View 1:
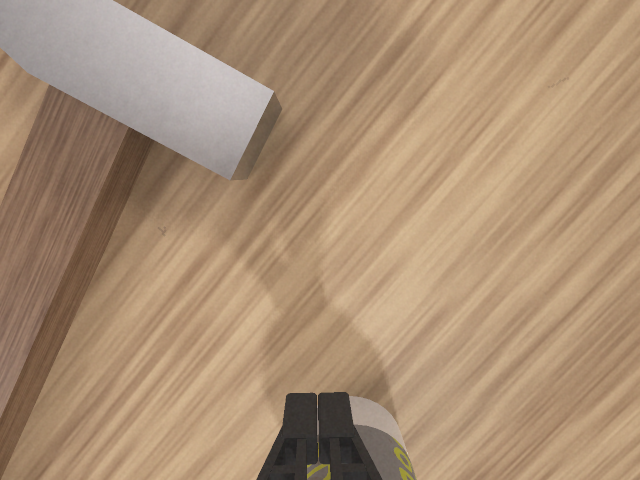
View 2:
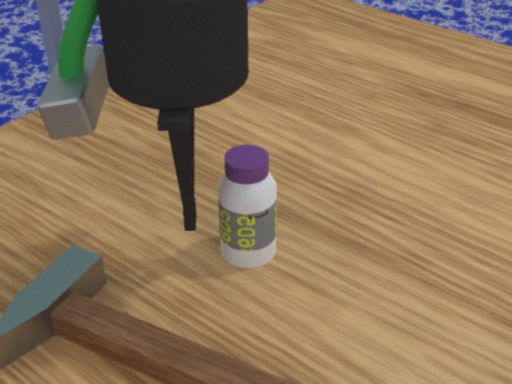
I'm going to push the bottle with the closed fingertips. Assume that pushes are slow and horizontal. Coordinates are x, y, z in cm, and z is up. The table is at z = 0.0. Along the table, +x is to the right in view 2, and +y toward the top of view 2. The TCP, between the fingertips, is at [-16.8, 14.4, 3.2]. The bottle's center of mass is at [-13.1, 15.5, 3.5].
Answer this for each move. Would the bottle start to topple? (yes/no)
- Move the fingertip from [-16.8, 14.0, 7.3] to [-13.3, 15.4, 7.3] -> yes
